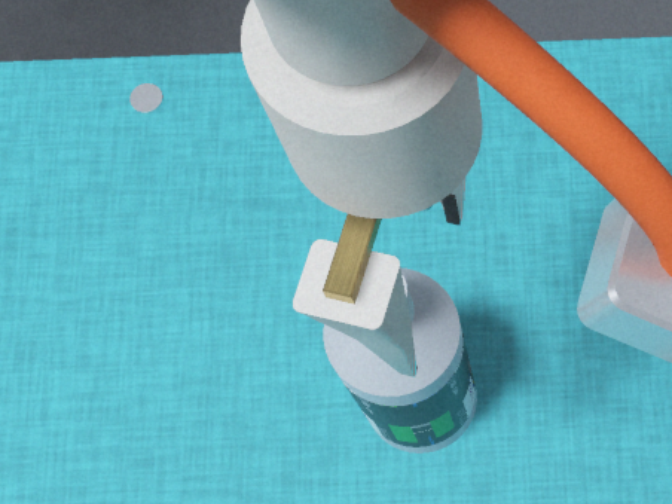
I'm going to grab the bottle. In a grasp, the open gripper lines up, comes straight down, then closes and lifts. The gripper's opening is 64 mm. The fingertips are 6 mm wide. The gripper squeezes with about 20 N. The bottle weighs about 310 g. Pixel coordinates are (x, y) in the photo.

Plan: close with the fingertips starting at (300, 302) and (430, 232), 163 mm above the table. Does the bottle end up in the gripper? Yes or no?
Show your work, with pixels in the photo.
Way in: clear.
The fingers overlap it by 3 mm from their tips.
They meet a corner or a slope.
That's too steep for friction to hold.
Answer: No
